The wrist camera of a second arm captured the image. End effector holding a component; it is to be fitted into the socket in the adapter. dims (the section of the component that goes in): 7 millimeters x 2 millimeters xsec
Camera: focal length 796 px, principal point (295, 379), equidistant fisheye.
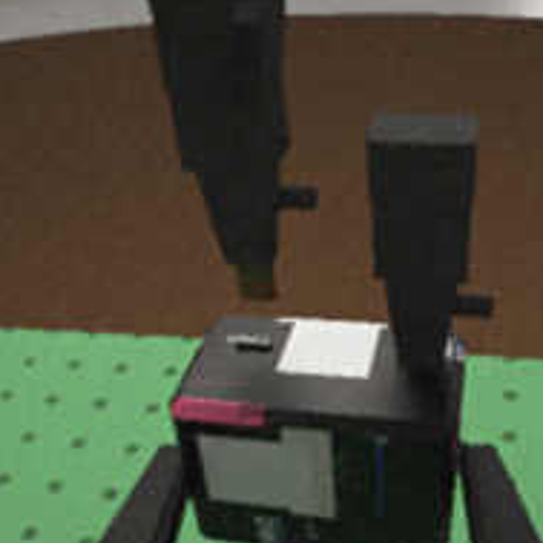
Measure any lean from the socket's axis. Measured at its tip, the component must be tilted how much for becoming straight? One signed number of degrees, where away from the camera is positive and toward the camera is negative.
-4°

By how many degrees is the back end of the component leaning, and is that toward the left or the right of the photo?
2°, toward the left.

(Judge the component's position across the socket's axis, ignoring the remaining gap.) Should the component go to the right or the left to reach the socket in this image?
The left
